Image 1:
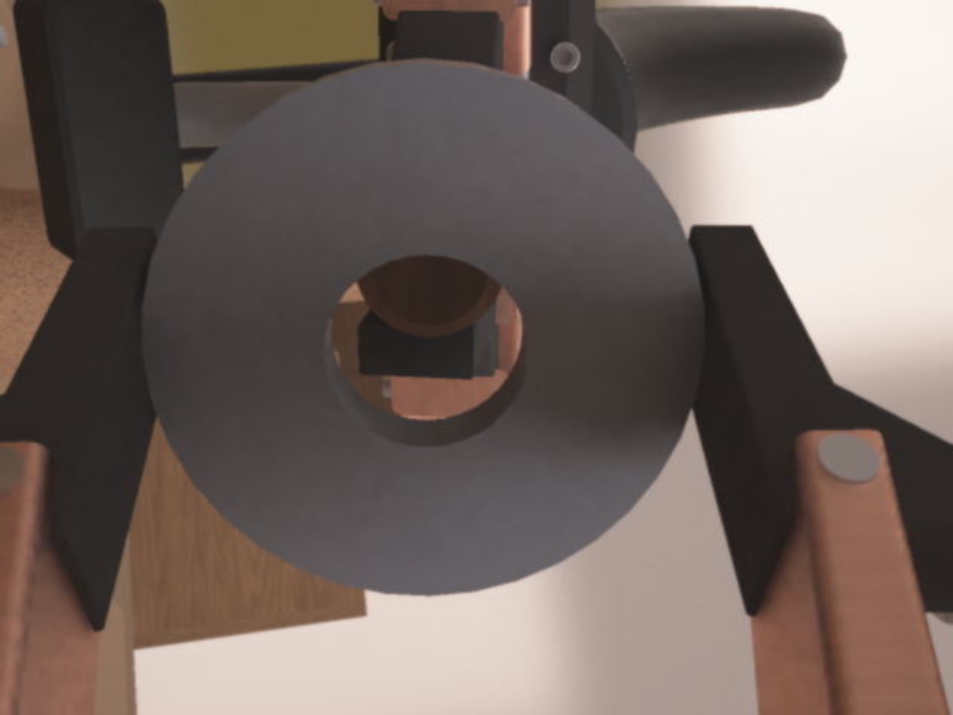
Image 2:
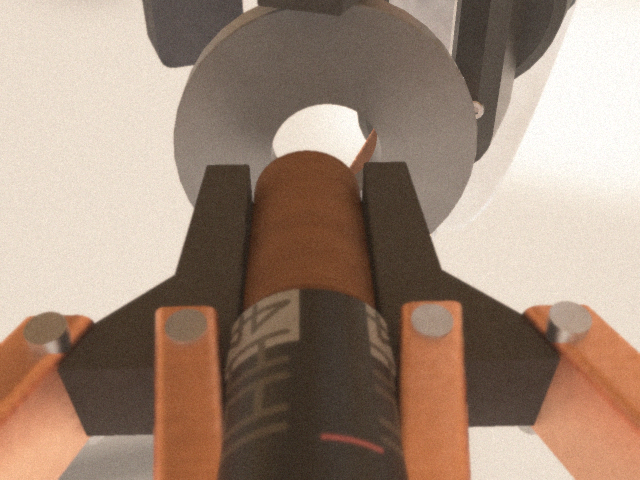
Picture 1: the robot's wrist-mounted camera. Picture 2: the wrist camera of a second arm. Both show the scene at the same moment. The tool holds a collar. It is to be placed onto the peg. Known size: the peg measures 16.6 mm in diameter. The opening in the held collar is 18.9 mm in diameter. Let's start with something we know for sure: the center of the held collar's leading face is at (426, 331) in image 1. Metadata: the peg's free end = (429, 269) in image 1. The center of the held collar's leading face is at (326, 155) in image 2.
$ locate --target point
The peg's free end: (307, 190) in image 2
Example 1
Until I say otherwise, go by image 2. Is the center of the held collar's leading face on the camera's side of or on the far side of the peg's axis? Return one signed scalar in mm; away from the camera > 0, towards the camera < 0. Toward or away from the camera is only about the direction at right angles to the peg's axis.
-0.1
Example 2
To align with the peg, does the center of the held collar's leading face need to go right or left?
left
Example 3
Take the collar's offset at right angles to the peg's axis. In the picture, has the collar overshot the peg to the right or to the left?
It has overshot to the right.
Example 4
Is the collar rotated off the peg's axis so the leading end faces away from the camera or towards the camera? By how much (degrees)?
1° towards
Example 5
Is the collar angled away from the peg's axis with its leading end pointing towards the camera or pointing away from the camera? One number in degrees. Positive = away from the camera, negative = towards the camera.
-1
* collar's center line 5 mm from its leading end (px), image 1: (427, 348)
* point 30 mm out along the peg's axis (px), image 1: (426, 367)
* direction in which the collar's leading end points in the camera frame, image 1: [-0.05, -0.34, 0.94]
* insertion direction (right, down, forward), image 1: [-0.03, -0.34, 0.94]
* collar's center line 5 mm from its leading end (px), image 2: (325, 142)
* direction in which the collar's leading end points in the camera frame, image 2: [0.03, 0.57, -0.82]
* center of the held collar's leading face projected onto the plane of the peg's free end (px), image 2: (328, 188)
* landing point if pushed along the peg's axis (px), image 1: (428, 299)
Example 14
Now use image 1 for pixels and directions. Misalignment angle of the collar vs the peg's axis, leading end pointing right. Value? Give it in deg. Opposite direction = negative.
-1
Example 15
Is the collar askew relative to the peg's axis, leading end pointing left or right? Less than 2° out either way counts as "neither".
neither
